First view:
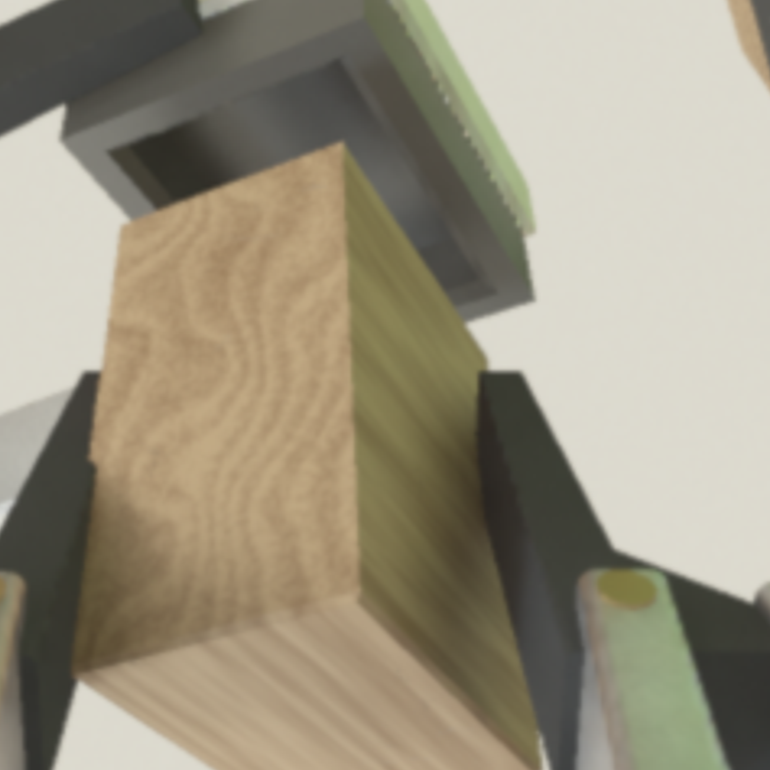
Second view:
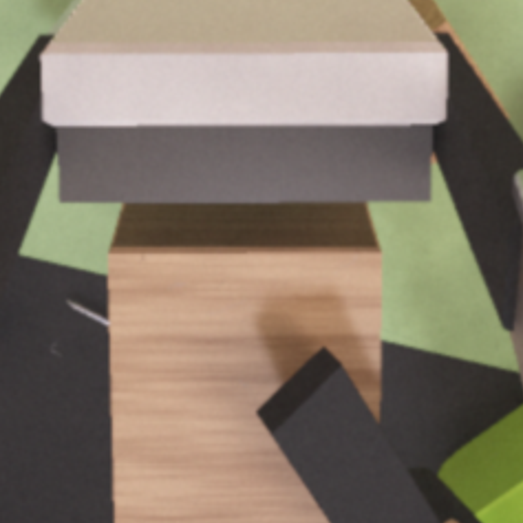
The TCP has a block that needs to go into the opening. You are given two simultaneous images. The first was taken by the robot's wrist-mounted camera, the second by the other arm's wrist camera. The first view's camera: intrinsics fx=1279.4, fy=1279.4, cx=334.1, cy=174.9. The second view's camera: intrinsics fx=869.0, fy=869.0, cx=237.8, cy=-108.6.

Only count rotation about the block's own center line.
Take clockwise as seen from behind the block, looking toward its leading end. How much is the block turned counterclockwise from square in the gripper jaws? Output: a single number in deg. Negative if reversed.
+27
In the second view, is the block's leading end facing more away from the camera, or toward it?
toward
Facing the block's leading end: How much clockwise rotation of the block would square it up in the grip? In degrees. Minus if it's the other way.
-27
